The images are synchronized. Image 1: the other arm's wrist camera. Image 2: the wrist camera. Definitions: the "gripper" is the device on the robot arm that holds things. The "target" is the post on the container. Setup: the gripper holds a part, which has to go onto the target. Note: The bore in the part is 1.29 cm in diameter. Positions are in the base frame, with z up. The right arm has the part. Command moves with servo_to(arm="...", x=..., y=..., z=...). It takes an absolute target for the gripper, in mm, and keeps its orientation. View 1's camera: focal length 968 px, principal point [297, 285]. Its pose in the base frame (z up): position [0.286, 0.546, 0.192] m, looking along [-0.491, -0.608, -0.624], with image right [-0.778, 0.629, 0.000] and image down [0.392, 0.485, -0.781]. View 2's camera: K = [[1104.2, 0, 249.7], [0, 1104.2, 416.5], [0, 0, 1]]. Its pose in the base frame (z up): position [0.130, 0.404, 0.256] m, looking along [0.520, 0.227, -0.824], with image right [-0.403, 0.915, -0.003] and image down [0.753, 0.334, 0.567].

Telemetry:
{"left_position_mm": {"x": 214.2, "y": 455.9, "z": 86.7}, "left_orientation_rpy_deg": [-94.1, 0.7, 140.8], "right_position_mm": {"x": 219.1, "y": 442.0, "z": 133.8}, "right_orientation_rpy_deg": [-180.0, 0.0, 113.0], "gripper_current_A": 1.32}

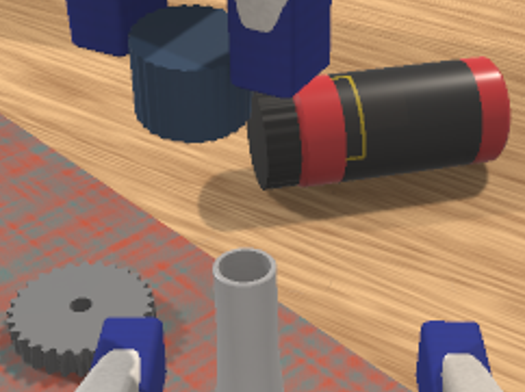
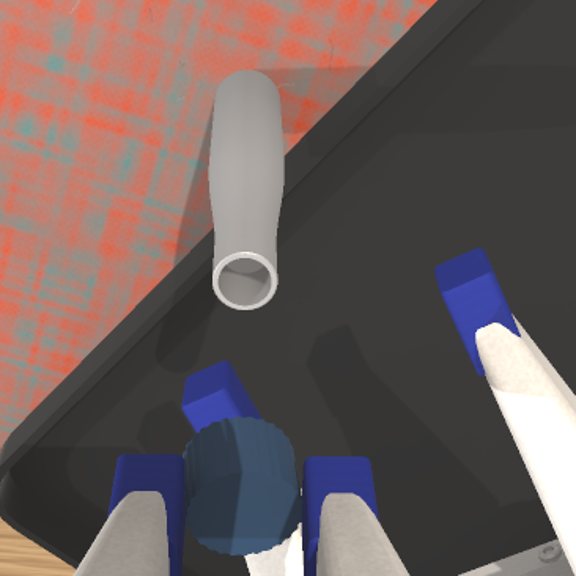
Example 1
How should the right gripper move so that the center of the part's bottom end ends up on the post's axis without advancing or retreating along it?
servo_to(arm="right", x=208.9, y=438.4, z=133.8)
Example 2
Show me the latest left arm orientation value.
[-94.1, 0.7, 140.8]
